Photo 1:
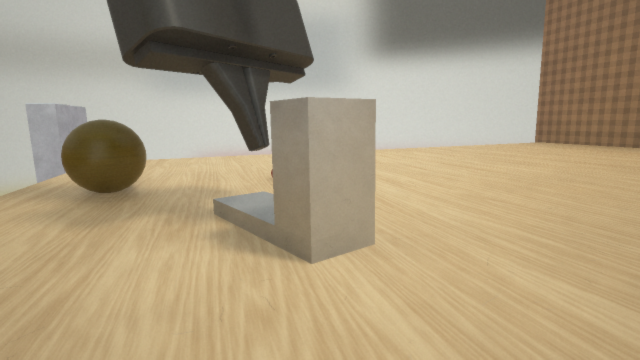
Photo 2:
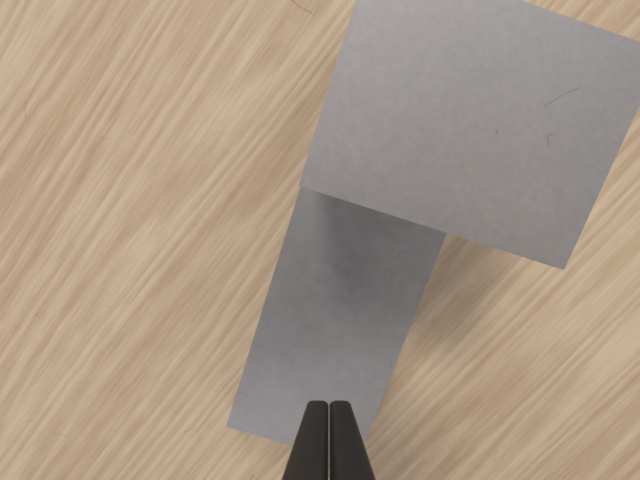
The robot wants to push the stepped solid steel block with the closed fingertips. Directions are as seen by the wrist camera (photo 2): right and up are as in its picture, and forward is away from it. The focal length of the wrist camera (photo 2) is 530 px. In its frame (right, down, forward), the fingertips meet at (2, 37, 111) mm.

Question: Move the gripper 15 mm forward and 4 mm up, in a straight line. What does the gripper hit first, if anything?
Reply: Nothing

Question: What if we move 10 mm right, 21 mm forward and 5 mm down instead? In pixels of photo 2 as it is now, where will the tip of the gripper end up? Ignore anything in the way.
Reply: (366, 410)
